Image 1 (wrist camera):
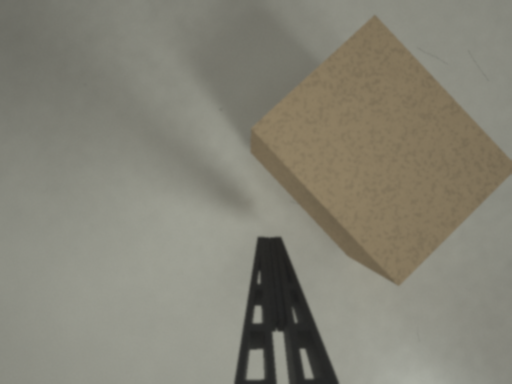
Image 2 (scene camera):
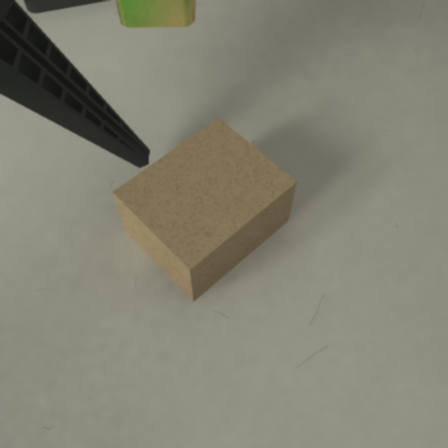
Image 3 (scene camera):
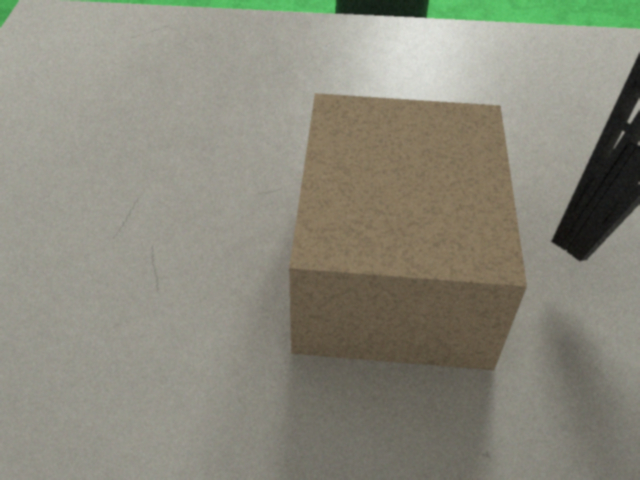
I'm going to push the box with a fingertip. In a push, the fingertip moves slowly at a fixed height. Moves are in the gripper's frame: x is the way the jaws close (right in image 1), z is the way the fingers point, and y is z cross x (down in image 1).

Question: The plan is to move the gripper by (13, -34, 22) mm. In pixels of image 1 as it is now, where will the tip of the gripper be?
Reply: (295, 158)

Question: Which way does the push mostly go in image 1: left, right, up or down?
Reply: up

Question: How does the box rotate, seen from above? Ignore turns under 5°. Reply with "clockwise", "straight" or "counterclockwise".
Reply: clockwise
